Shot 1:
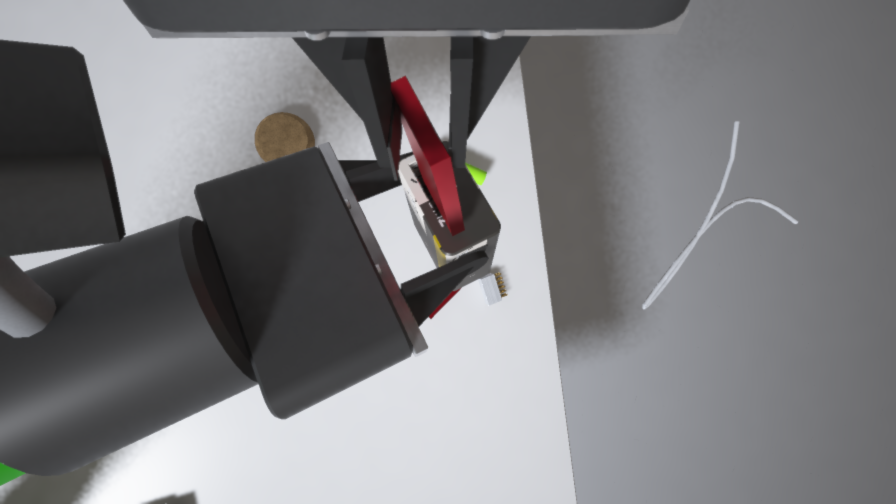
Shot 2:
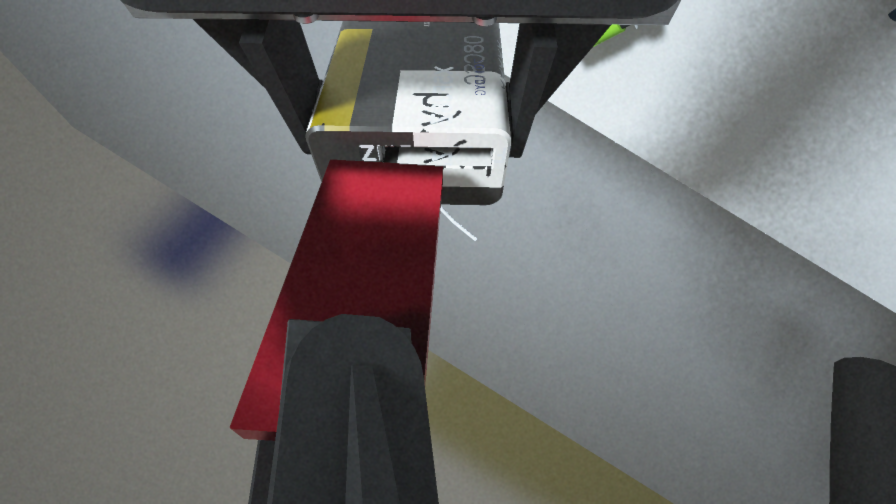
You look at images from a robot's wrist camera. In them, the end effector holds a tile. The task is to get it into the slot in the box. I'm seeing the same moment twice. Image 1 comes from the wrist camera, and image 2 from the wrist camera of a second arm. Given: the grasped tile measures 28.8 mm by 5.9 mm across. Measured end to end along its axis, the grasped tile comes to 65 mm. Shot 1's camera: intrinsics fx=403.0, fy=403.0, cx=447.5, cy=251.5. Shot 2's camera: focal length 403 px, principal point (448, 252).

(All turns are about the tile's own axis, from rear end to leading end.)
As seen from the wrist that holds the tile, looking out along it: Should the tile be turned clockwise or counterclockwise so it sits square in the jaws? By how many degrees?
clockwise, 27°
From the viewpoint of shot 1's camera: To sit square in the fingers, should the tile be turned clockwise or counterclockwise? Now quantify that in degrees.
clockwise, 27°
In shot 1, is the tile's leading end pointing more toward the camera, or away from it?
away
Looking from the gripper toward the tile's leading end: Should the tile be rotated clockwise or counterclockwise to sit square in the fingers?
clockwise
